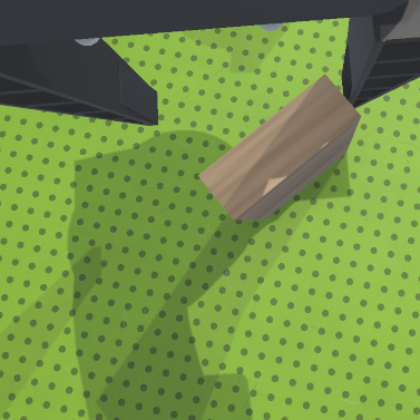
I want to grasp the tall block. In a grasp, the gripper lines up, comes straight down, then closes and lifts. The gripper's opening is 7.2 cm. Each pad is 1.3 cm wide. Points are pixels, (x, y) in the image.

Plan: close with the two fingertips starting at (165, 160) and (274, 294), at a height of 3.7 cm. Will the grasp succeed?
No
